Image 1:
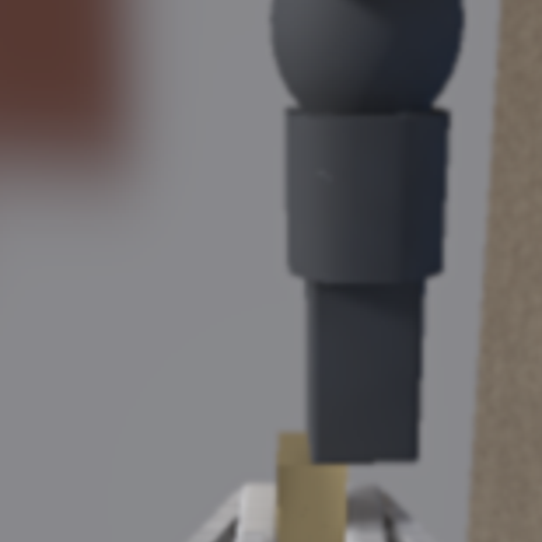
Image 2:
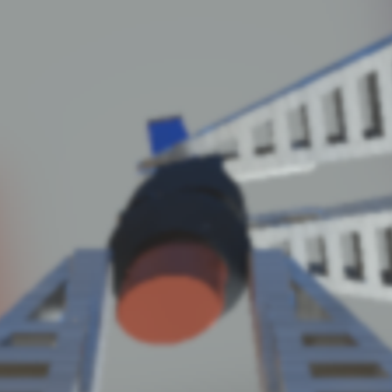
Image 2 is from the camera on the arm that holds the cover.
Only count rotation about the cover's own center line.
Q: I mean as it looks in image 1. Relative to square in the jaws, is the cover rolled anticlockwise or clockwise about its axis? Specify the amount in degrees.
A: anticlockwise, 13°
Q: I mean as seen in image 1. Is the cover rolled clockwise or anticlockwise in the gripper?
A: anticlockwise
